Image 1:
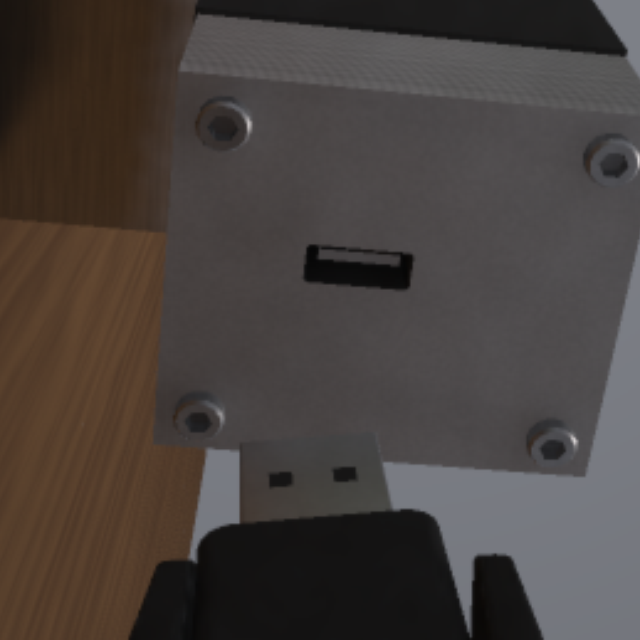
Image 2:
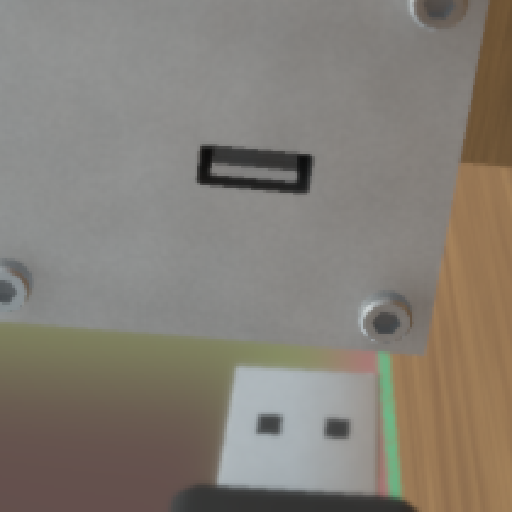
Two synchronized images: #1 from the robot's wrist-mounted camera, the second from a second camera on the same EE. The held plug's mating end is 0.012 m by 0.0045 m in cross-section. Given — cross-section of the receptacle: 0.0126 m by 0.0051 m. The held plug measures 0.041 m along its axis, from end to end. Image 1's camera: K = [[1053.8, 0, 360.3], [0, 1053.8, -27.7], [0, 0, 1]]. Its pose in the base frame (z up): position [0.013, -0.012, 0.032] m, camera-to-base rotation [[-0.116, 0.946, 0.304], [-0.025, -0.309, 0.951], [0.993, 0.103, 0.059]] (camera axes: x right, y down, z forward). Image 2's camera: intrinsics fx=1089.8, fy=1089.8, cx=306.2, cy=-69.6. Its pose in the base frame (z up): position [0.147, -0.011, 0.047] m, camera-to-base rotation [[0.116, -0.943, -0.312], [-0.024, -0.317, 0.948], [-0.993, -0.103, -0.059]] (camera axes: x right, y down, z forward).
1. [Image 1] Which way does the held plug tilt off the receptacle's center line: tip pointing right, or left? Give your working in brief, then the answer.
Tip at x=308, y=458
10 mm back along its center line: x=317, y=537
If it were straight, that would be at x=305, y=554
The difference has a component of 11.9 px right
At about 12.74 px/mm, that's 11.9 / 12.74 = 0.9 mm
Its back end leans asin(0.9 / 10) = 5° that way, so its tip points left
Answer: left
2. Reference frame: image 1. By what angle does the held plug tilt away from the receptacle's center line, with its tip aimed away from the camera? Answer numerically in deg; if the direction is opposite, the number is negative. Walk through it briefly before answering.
Tip at x=308, y=458
10 mm back along its center line: x=317, y=537
If it were straight, that would be at x=305, y=554
The difference has a component of 14.4 px towards the camera
At about 9.92 px/mm, that's 14.4 / 9.92 = 1.5 mm
Its back end leans asin(1.5 / 10) = 9° that way, so its tip points away from the camera
Answer: +9
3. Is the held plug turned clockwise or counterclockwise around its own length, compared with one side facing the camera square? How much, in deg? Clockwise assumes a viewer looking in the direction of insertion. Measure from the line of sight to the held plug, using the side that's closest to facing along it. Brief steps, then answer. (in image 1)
Across its tip, its midline runs from x=239, y=464 to x=376, y=453
Square to the camera, that would run from x=240, y=469 to x=376, y=448
So it's rolled about 5° clockwise
Answer: clockwise, 5°
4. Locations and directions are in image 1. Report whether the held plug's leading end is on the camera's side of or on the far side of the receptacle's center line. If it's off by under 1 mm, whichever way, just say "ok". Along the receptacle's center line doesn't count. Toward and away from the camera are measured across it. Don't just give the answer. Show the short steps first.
Image 1: tip at x=308, y=458, receptacle at x=358, y=267
Image 2: tip at x=308, y=387, receptacle at x=255, y=169
Let g be the gap along the axis, d the offset away from image 1's camera, and s the offset to the right in image 1
s ≈ -5.1 mm
In image 1 it looks 15.9 mm out along the axis: 0.56 g + 0.83 d + 0.03 s = 15.9
In image 2 it looks 17.6 mm out along the axis: 0.51 g - 0.86 d + 0.04 s = 17.6
Solving: g = 31.6 mm, d = -2.0 mm
Answer: camera's side
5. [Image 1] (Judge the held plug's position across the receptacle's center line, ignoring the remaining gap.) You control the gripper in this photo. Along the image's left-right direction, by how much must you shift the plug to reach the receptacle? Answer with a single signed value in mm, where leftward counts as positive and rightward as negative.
-5.1 mm
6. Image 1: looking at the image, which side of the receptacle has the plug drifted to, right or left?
left
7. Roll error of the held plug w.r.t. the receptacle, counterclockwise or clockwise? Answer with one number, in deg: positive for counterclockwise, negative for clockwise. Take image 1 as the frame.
+6
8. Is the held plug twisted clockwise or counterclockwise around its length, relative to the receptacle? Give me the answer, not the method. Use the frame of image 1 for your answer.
counterclockwise
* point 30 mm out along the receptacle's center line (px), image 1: x=365, y=460
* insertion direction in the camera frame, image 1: [-0.02, -0.31, 0.95]
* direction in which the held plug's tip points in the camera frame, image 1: [-0.12, -0.17, 0.98]
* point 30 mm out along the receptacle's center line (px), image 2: x=247, y=354
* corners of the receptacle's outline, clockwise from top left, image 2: x=200, y=144, x=314, y=154, x=308, y=194, x=196, y=184
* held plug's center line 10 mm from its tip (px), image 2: x=299, y=495
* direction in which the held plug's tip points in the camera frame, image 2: [0.07, -0.45, 0.89]
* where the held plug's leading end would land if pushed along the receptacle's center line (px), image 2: x=300, y=184
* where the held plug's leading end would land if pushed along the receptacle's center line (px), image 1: x=314, y=254
